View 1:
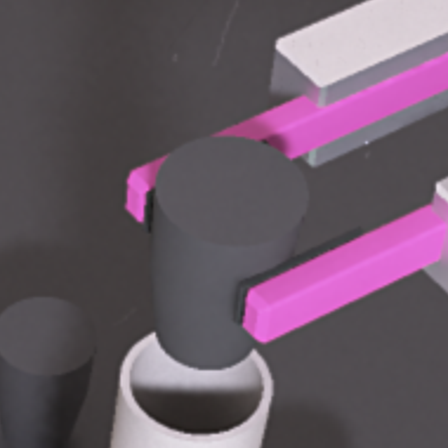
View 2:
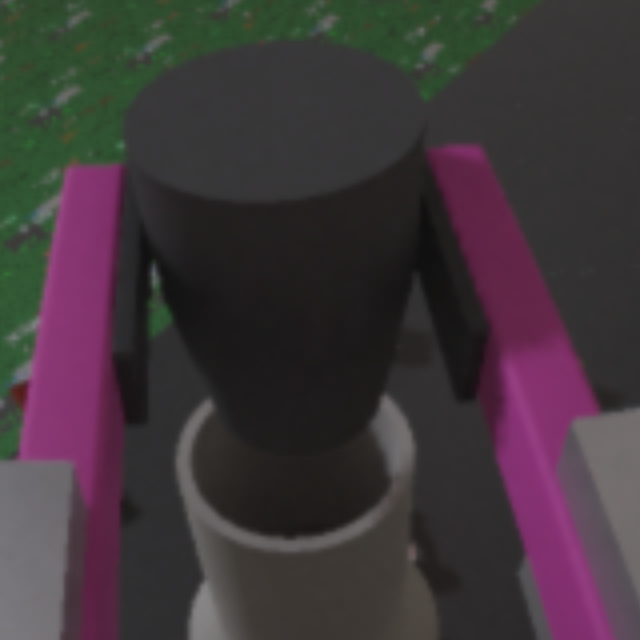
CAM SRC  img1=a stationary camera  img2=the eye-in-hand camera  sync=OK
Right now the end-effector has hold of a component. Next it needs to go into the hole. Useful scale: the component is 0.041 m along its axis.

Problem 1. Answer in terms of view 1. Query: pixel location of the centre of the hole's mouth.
(196, 382)
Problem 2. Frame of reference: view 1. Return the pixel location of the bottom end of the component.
(205, 331)
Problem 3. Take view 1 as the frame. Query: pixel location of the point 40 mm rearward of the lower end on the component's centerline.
(231, 192)
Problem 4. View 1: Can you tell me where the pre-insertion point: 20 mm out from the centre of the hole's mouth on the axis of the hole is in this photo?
(208, 319)
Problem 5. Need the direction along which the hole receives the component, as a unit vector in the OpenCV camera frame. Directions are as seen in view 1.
[-0.02, 0.55, 0.84]
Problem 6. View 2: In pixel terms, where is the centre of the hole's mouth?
(294, 451)
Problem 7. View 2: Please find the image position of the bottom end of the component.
(298, 389)
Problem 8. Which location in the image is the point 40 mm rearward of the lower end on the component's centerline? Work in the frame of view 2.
(273, 116)
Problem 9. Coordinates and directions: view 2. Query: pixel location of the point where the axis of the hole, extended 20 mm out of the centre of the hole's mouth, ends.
(284, 352)
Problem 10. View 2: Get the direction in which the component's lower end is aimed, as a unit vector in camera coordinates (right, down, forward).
[0.06, 0.86, 0.51]
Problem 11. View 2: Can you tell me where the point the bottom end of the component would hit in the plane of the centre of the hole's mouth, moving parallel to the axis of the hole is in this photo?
(304, 457)
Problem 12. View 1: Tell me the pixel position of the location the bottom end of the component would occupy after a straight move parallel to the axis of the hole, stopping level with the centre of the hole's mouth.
(197, 376)
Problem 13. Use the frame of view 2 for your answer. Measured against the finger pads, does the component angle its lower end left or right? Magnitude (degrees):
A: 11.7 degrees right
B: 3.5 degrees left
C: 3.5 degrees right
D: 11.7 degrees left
C
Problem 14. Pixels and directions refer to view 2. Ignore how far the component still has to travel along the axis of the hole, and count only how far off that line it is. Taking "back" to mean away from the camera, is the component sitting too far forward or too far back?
too far forward
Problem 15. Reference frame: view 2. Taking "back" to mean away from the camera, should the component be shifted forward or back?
back
